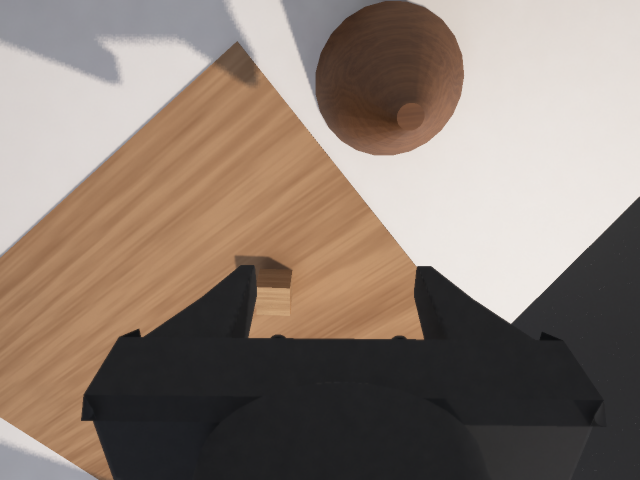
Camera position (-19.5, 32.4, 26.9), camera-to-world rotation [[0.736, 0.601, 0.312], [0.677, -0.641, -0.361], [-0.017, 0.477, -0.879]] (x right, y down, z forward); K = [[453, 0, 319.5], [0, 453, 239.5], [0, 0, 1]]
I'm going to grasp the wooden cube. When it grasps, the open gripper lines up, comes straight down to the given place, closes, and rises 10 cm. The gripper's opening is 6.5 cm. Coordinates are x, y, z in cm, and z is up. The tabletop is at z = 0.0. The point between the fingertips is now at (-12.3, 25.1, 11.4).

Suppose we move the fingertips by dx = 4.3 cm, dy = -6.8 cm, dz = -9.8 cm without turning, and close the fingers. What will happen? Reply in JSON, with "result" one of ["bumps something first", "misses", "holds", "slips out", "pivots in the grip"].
{"result": "bumps something first"}

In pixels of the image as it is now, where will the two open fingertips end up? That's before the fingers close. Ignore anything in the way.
(263, 296) and (358, 297)

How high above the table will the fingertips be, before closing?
1.5 cm

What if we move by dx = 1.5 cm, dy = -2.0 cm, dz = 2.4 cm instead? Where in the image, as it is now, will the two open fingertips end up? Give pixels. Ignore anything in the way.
(245, 367) and (412, 368)

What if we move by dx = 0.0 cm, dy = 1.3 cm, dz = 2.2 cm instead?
(269, 292) and (452, 293)

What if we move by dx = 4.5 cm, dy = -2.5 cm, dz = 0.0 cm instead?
(298, 368) and (439, 370)

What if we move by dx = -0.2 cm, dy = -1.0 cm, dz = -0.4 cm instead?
(240, 285) and (393, 286)

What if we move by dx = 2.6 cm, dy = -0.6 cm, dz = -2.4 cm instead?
(297, 290) and (433, 291)

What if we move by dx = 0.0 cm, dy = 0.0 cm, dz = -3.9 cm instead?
(267, 235) and (401, 235)

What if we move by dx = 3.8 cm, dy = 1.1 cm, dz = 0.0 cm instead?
(341, 314) and (494, 315)

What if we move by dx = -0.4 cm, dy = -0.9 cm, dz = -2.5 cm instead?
(244, 256) and (385, 257)
